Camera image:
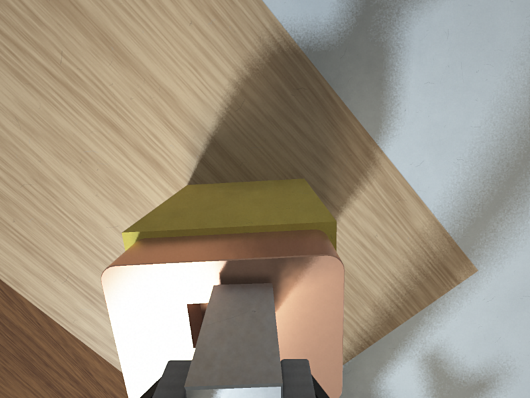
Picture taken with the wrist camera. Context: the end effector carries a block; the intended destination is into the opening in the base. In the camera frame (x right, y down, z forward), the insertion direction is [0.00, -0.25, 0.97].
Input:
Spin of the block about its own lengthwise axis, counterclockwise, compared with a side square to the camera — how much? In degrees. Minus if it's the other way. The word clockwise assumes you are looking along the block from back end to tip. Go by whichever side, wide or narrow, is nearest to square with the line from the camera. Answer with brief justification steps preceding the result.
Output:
Across its tip, its midline runs from [216, 304] to [271, 302]
Square to the camera, that would run from [216, 301] to [271, 305]
So it's rolled about 6° counterclockwise
Answer: 6
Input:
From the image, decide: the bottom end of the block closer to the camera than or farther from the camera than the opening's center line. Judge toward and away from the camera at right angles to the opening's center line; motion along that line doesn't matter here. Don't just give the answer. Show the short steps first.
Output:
Tip at [243, 303], opening at [221, 325]
Gap along the axis ≈ 2.6 mm
Pushed straight in, it lands at [244, 299]
Its miss has a component of 29.1 px closer to the camera
Scale that way ≈ 2.23 px/mm
Offset = 29.1 / 2.23 = 13.0 mm
Answer: closer
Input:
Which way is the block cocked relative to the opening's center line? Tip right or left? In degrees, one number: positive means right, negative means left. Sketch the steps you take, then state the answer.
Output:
Tip at [243, 303]
30 mm back along its center line: [238, 372]
If it were straight, that would be at [234, 374]
The difference has a component of 3.3 px right
At about 3.78 px/mm, that's 3.3 / 3.78 = 0.9 mm
Its back end leans asin(0.9 / 30) = 2° that way, so its tip points left
Answer: -2
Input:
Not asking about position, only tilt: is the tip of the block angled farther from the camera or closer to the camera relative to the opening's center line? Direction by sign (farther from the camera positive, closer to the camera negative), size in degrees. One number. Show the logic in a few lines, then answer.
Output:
If it were straight, the block would be seen about 36° from end-on
It's seen about 35° from end-on
Its back end leans 36 - 35 = 1° closer to the camera, so its tip points farther from the camera
Answer: 1
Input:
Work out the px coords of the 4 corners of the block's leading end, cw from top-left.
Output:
[214, 285], [270, 283], [271, 320], [217, 322]
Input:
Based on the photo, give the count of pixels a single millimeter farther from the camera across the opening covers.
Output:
2.2
